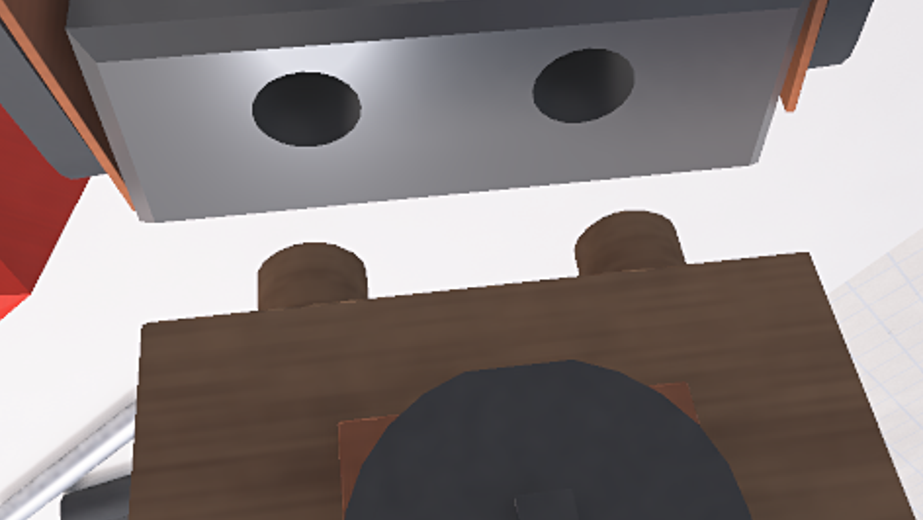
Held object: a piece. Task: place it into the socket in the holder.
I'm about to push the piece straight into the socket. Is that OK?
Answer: Yes. It's lined up and straight, so slide it straight in.
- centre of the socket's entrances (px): (447, 98)
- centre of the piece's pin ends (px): (470, 253)
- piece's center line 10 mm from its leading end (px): (488, 365)
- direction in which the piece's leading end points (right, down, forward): [-0.15, -0.78, 0.61]
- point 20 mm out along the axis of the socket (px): (478, 286)
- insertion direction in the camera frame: [-0.15, -0.78, 0.61]
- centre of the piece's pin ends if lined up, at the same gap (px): (473, 255)
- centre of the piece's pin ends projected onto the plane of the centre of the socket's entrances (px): (445, 96)
